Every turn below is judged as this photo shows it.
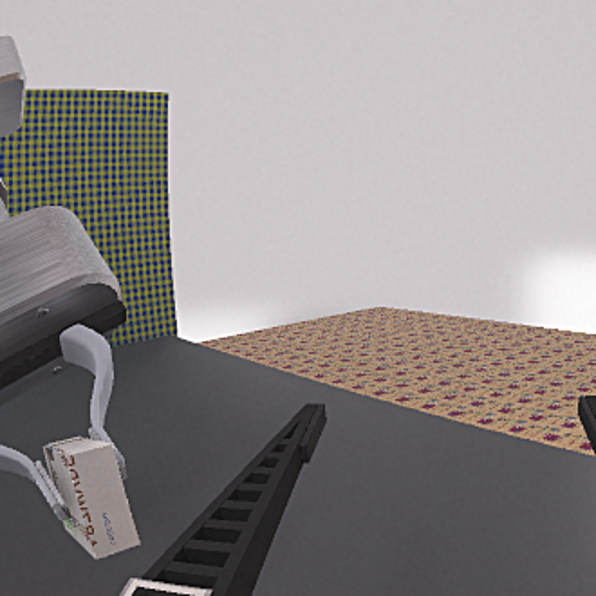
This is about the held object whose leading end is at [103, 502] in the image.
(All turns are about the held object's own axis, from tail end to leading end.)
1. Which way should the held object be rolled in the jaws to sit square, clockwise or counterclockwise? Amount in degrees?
counterclockwise, 17°
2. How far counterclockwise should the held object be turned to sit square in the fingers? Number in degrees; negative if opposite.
17
